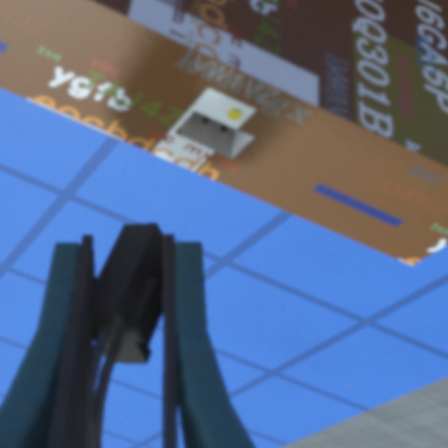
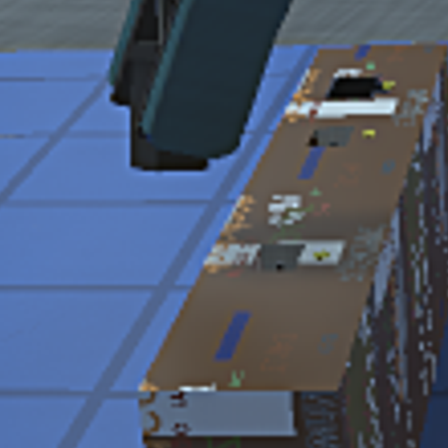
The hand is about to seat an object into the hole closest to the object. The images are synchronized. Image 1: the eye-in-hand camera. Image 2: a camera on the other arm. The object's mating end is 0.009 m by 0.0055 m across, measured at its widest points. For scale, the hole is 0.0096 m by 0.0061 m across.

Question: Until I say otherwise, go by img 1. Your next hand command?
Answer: Tilt the object's rear end 11° to the right and 9° away from the viewer, pivoting on its leading end. Twist it 37° anticlockwise, as seen from its rear end. Move the object 6 mm to the right and 12 mm toward the viewer. Then push it straight in.
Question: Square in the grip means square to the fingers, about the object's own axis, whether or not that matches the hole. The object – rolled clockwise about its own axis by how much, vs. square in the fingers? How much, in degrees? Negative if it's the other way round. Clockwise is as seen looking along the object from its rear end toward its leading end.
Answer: -22
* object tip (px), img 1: (153, 244)
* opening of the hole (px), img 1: (213, 135)
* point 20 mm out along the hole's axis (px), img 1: (198, 258)
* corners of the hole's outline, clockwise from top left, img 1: (194, 110), (253, 137), (231, 158), (173, 133)
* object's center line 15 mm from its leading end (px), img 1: (114, 329)
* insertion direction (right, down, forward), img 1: [0.16, -0.71, 0.69]
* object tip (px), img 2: (169, 169)
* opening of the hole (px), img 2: (277, 257)
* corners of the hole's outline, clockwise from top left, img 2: (259, 245), (305, 244), (294, 270), (247, 271)
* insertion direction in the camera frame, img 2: [0.04, 0.98, 0.17]
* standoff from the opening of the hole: 12 mm
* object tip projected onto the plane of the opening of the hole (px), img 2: (179, 256)
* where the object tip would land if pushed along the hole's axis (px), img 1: (164, 176)
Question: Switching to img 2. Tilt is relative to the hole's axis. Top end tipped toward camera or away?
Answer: away
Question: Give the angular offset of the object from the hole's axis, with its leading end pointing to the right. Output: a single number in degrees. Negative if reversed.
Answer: -7
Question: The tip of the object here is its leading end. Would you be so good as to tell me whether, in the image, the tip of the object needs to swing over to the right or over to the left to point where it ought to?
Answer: It needs to swing 7° over to the right.
